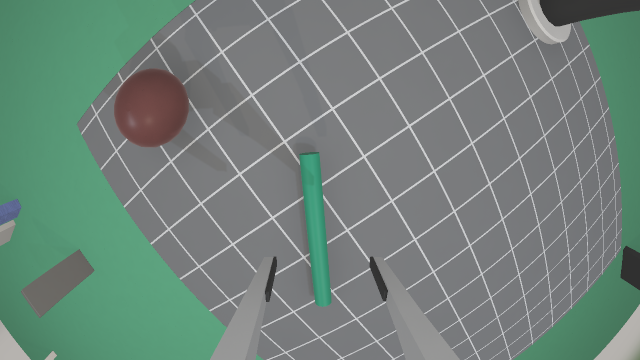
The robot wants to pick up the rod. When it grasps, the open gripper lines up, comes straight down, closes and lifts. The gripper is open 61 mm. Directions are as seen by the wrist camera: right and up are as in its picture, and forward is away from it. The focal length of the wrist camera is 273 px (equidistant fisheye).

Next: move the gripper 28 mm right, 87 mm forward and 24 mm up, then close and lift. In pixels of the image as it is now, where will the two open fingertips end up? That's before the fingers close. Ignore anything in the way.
(320, 210) and (382, 210)

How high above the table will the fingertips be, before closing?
7 mm

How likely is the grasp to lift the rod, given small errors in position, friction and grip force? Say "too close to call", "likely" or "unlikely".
unlikely
